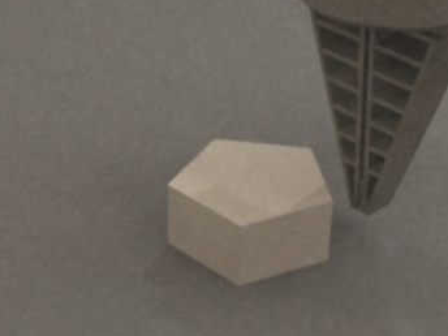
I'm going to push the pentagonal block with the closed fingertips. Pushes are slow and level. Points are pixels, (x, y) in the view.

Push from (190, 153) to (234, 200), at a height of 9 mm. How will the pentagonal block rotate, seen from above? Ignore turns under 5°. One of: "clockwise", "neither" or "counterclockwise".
neither
